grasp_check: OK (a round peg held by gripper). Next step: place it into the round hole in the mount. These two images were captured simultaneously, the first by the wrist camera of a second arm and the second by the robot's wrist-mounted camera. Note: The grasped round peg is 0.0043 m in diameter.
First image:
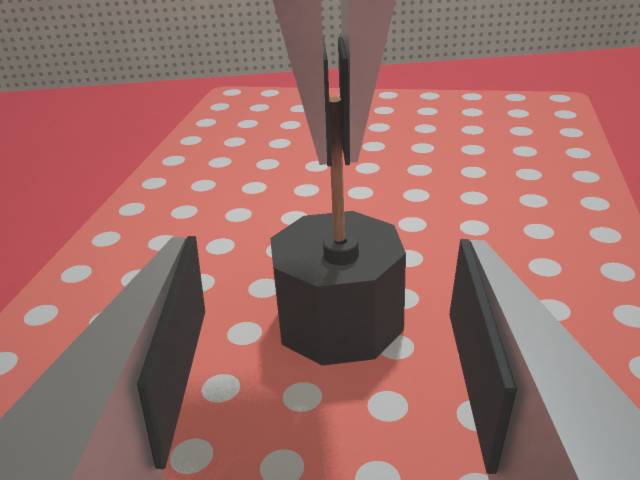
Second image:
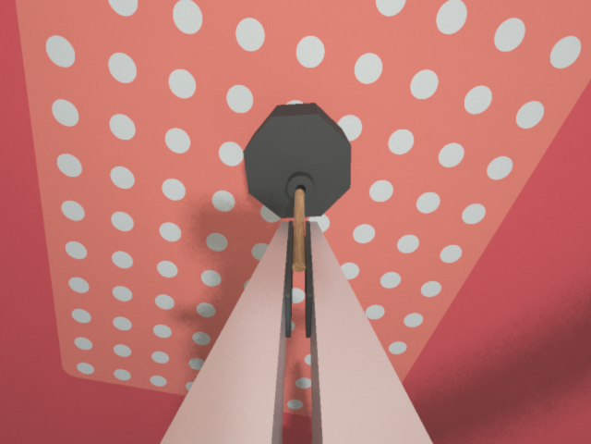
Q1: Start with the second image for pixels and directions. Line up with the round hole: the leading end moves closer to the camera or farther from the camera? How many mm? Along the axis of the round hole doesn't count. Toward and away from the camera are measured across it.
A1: Closer, 1.1 mm
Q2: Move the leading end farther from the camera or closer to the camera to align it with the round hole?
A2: Closer
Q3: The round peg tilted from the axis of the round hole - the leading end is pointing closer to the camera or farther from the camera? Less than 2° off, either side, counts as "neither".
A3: Closer
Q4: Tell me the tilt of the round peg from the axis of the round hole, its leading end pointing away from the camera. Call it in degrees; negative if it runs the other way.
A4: -3
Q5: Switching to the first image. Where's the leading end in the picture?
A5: [339, 238]
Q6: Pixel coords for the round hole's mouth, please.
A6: [340, 240]
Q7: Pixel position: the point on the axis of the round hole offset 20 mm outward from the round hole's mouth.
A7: [338, 193]
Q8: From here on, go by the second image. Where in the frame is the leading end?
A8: [299, 193]
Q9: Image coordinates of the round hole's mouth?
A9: [300, 189]
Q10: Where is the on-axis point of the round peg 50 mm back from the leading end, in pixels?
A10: [299, 258]
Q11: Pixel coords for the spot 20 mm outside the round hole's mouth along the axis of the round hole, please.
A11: [300, 207]
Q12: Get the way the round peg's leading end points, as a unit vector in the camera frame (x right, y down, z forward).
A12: [0.01, -0.51, 0.86]
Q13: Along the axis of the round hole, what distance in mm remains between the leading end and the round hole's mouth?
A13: 2.0 mm
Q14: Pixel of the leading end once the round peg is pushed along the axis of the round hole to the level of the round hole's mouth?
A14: [299, 191]
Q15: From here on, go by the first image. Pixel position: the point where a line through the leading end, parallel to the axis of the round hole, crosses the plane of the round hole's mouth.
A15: [339, 242]
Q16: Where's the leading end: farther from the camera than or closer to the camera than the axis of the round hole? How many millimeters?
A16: Closer, 1.1 mm
